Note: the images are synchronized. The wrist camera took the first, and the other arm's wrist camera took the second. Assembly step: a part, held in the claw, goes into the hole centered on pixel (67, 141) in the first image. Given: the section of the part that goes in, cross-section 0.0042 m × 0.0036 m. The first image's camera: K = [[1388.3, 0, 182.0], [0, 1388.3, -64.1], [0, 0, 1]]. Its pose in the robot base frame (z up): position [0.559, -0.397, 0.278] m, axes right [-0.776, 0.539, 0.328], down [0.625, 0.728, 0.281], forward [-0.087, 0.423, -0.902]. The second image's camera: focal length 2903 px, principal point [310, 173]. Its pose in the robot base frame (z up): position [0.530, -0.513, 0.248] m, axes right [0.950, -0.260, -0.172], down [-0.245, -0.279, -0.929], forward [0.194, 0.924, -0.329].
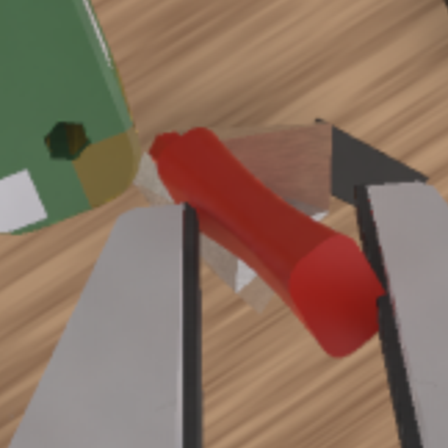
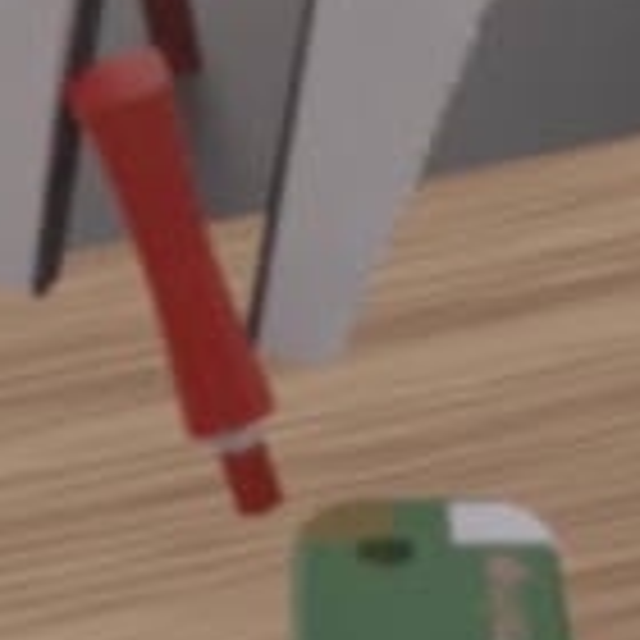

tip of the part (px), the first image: [165, 148]
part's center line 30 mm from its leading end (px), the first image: [313, 274]
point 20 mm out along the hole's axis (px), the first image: [86, 247]
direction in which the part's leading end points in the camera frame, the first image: [-0.42, -0.21, 0.88]
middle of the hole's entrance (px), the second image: [386, 549]
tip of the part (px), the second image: [260, 504]
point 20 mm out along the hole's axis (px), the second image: [388, 293]
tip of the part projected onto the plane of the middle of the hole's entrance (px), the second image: [260, 524]
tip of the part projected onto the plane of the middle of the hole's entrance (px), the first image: [163, 141]

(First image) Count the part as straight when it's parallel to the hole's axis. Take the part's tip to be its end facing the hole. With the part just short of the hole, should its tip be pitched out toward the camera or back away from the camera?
Out toward the camera

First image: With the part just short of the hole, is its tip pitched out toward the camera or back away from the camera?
Back away from the camera

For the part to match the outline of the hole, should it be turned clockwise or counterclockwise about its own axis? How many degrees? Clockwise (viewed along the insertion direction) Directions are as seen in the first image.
clockwise, 9 degrees

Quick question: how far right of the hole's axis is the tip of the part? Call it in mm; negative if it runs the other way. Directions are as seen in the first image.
9.5

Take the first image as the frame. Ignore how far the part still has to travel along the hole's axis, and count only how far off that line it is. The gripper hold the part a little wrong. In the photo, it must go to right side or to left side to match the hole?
Left side

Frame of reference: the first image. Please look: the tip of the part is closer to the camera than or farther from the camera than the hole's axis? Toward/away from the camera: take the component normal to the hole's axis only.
farther

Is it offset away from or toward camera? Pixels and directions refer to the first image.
Away

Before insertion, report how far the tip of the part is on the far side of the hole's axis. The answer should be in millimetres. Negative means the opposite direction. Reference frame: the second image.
3.9

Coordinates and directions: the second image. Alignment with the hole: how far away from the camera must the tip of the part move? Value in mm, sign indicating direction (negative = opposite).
-3.9
